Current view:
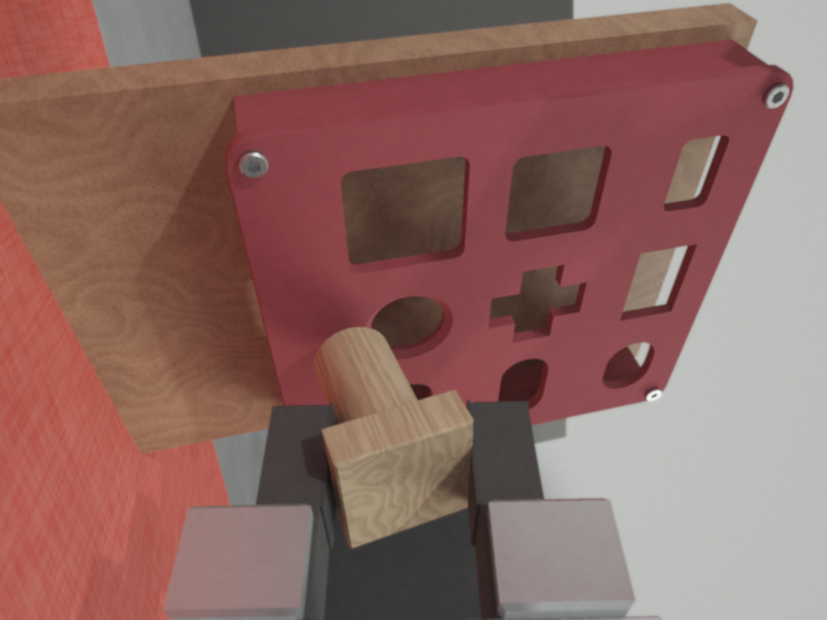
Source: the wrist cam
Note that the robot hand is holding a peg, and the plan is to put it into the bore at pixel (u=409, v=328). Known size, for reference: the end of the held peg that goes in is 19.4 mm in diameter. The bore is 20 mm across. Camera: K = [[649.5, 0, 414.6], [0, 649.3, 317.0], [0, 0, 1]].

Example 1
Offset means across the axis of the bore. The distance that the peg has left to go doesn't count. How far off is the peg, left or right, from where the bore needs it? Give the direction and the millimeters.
16.5 mm left
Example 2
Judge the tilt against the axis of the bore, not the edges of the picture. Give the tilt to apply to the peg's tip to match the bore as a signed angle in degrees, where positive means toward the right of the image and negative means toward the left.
+8°
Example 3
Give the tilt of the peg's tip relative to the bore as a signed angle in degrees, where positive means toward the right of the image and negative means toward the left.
-8°
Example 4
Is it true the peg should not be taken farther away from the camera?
No
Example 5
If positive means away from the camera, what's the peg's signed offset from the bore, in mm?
-2.5 mm
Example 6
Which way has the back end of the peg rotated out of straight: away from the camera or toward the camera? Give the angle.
Toward the camera, 6°
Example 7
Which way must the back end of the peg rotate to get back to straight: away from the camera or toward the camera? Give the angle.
Away from the camera, 6°
